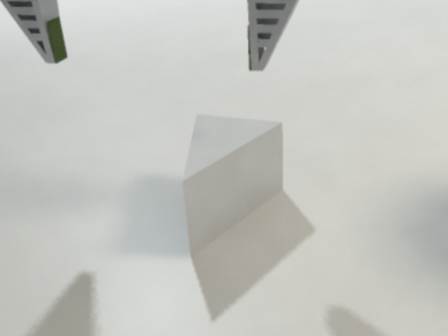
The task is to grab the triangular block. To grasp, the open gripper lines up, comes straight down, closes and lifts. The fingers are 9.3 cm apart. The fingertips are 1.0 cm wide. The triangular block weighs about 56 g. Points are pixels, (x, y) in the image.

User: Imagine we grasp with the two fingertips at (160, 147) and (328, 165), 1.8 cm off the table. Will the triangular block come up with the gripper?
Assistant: Yes.
